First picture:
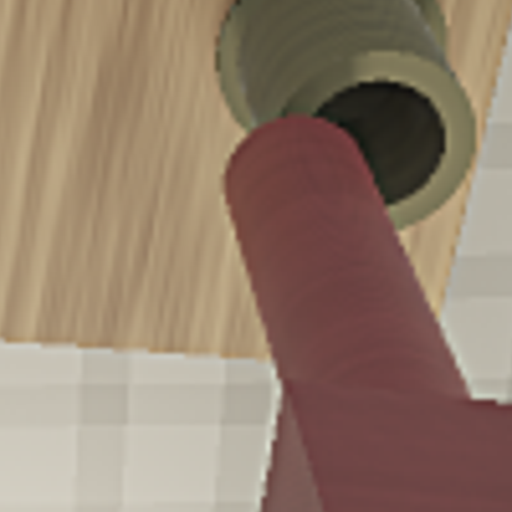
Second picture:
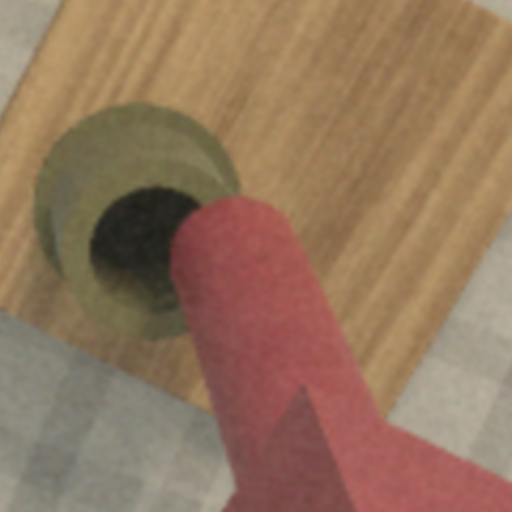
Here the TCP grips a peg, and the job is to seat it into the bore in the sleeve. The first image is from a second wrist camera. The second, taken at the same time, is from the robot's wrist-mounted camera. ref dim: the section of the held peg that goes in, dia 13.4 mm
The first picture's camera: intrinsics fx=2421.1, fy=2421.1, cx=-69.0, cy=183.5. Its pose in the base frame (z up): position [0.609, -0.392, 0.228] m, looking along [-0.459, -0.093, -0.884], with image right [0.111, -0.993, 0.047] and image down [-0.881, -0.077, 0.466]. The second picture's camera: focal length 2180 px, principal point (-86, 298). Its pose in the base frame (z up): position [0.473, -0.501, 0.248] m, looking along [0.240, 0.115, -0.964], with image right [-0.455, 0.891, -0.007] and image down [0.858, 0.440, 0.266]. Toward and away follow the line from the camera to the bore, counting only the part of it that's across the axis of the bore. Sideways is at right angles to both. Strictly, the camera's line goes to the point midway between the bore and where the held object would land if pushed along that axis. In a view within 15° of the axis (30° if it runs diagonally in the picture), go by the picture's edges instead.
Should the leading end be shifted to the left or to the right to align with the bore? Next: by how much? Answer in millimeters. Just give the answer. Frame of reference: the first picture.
right, 8.1 mm

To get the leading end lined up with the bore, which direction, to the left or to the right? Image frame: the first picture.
right

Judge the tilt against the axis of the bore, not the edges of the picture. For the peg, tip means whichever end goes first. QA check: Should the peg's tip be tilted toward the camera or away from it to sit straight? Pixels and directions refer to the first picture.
The tip should be tilted 6.5° toward the camera.

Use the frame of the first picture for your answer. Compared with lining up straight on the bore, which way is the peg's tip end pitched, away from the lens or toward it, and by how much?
Away from the lens, 6.5°

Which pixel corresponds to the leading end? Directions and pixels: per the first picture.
(294, 182)

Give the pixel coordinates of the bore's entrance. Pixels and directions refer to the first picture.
(373, 145)

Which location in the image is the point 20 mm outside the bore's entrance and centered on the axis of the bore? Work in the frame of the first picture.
(421, 250)

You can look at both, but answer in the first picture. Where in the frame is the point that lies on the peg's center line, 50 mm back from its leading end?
(388, 432)

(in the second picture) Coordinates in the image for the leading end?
(235, 258)

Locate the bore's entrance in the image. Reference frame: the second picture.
(154, 250)

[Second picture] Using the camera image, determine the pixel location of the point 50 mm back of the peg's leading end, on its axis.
(318, 474)

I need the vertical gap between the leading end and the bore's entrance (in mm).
2.1 mm

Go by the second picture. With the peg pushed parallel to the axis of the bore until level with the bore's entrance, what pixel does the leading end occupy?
(232, 253)

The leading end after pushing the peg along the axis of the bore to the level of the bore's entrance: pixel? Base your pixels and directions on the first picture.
(290, 172)
